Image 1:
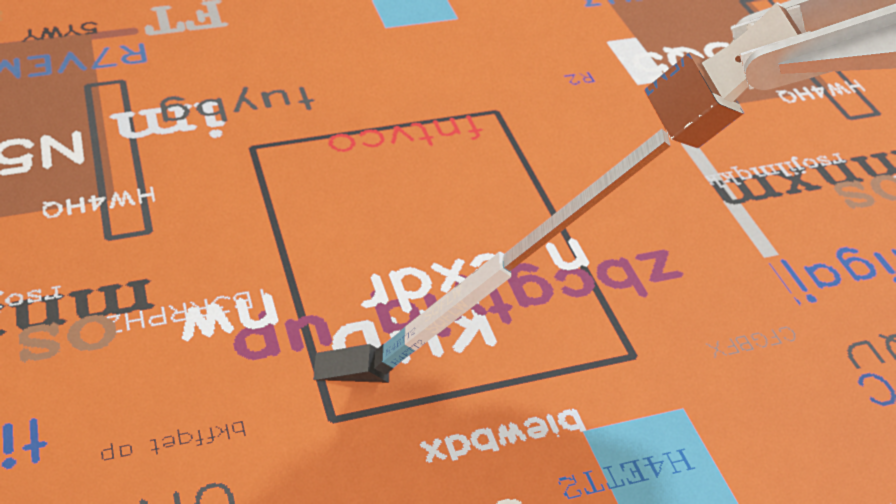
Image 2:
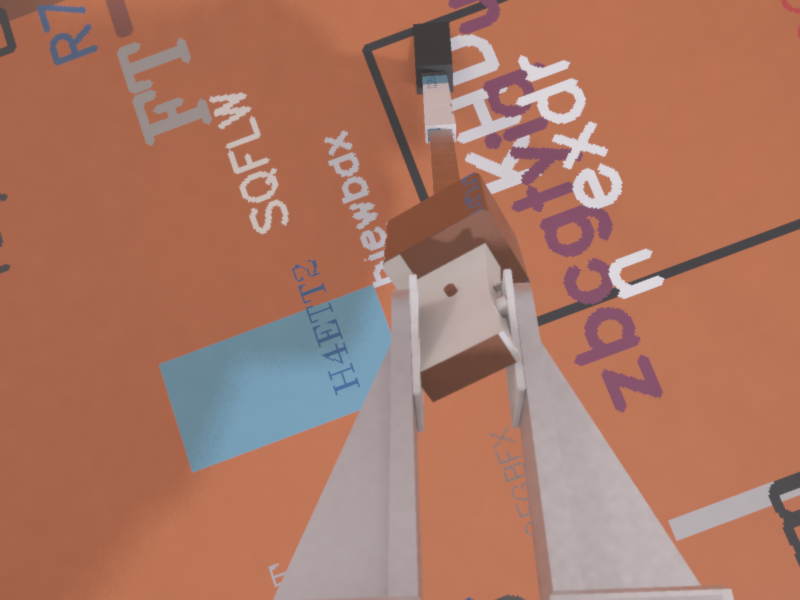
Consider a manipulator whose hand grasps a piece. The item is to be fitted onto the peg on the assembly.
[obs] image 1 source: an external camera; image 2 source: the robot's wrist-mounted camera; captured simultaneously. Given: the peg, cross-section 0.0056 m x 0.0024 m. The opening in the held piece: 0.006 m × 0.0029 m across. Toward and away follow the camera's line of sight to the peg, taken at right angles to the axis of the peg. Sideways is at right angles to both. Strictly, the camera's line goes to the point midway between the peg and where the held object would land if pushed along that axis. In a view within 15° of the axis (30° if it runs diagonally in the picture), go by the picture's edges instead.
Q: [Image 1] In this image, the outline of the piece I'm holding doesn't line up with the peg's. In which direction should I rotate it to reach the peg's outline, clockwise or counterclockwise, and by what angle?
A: Clockwise, 28°.
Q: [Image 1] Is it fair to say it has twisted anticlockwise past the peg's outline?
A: Yes
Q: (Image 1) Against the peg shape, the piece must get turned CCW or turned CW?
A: CW
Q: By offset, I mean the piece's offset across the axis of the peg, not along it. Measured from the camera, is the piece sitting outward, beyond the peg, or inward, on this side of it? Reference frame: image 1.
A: Inward
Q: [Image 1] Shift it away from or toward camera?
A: Away
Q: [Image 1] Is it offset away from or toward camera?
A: Toward
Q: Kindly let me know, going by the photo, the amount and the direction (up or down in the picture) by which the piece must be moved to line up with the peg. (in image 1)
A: Down, 3.0 mm
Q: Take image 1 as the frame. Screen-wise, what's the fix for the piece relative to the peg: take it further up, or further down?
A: Take it further down on the screen.
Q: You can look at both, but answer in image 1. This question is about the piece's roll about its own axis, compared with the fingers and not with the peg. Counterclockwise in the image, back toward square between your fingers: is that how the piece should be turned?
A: No
